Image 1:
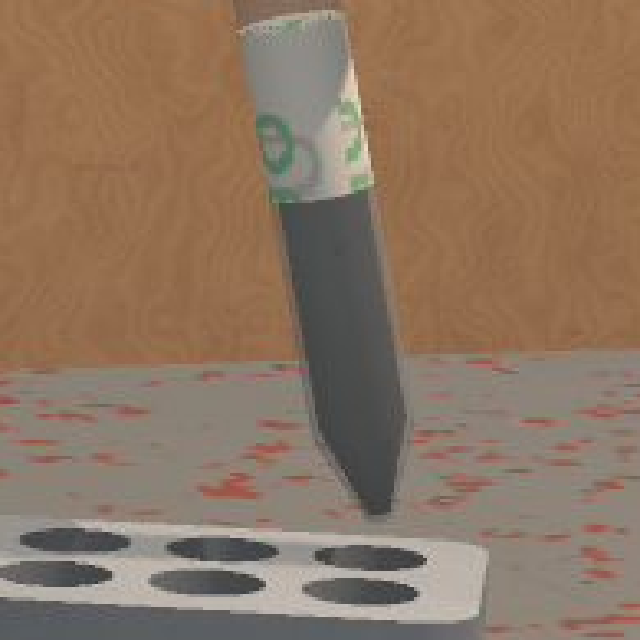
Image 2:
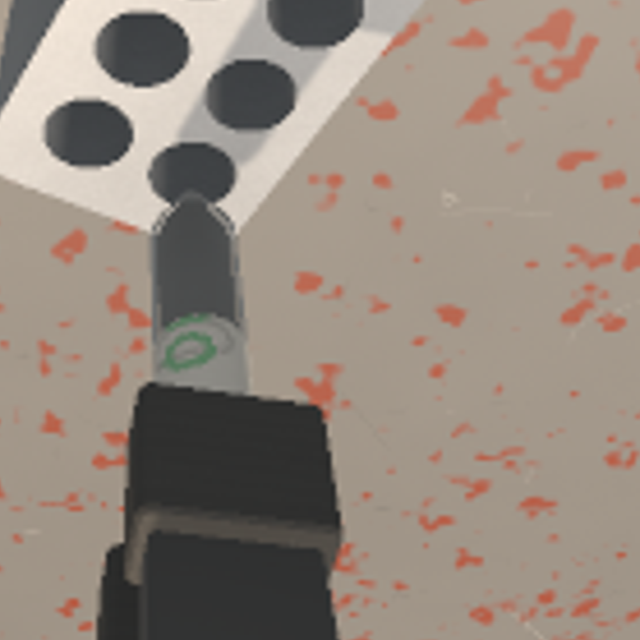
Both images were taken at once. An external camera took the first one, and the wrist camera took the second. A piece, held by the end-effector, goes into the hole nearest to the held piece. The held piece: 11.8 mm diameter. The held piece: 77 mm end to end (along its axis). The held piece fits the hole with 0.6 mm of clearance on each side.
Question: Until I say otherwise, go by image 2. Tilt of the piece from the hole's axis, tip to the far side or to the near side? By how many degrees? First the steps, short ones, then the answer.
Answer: If it were straight, the piece would be seen about 42° from end-on
It's seen about 29° from end-on
Its back end leans 42 - 29 = 13° to the near side, so its tip points to the far side
Answer: Far side, 13 degrees
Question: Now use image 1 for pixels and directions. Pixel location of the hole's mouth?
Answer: (370, 557)
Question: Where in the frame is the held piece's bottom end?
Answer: (380, 519)
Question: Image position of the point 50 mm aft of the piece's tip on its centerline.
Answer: (303, 91)
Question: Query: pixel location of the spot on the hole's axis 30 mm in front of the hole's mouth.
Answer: (381, 296)
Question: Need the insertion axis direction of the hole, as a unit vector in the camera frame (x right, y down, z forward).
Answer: [-0.04, 1.00, 0.09]
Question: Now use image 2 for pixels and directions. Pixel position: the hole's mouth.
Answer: (192, 175)
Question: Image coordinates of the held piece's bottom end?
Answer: (191, 200)
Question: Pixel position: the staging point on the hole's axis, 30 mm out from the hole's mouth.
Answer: (191, 324)
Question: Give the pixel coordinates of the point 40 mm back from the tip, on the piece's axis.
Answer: (200, 361)
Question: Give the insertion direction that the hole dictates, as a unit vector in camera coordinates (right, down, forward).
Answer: [-0.03, -0.84, 0.55]
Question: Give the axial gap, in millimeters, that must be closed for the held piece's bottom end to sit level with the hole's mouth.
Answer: 4.4 mm
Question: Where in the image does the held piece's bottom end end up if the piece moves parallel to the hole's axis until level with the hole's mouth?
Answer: (191, 180)
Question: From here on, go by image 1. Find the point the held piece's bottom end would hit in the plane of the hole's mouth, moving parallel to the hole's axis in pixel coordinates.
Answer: (378, 557)
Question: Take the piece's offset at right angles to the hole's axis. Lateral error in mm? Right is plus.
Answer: 0.9 mm
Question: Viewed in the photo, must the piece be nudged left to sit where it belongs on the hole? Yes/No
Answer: Yes
